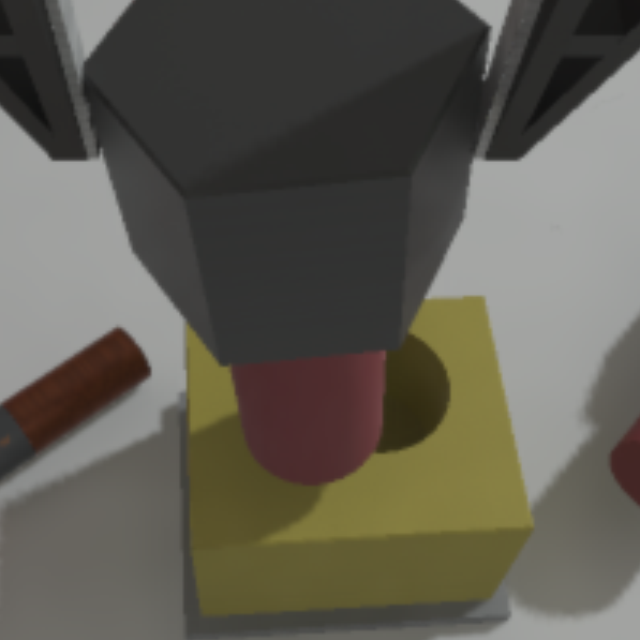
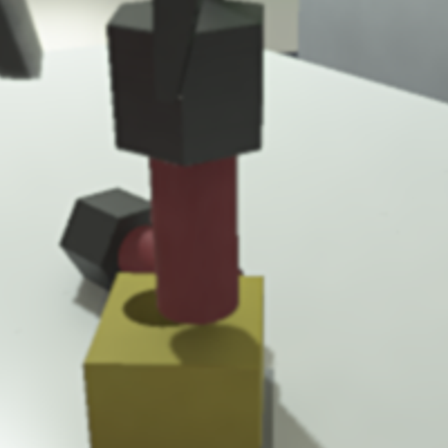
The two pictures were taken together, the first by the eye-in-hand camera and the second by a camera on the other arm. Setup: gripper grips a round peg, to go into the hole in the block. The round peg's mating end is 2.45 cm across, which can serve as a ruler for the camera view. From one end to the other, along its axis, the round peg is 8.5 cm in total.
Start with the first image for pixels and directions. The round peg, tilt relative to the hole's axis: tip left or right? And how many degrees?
right, 5 degrees
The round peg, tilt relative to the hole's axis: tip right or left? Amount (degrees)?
right, 5 degrees
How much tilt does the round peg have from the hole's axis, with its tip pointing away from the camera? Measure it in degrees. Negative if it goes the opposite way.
1
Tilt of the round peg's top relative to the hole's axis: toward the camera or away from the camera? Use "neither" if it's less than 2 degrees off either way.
neither
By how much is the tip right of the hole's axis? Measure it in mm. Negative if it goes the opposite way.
-10.5
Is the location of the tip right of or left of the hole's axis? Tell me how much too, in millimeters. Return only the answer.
left, 10.5 mm
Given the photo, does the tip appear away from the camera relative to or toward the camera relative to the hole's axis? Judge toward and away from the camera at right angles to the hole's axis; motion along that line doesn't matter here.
toward
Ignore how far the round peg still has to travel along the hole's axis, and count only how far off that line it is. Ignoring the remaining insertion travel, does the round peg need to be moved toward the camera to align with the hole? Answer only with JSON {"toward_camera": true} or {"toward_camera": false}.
{"toward_camera": false}
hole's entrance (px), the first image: x=375, y=385
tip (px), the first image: x=311, y=421
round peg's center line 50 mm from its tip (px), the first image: x=298, y=247
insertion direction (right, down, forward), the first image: [0.00, 0.51, 0.86]
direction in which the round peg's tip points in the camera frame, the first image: [0.08, 0.50, 0.86]
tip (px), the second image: x=198, y=302
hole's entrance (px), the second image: x=167, y=306
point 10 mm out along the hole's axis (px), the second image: x=166, y=277
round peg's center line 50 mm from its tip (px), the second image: x=192, y=143
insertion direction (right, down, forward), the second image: [0.00, 0.91, 0.41]
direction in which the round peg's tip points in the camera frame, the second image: [0.01, 0.88, 0.48]
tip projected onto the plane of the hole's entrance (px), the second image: x=199, y=327
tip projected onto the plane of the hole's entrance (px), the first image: x=309, y=442
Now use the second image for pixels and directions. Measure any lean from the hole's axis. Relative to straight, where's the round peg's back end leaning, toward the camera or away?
It's leaning toward the camera.
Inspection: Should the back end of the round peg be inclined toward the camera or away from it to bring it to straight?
The back end should be inclined 5° away from the camera.
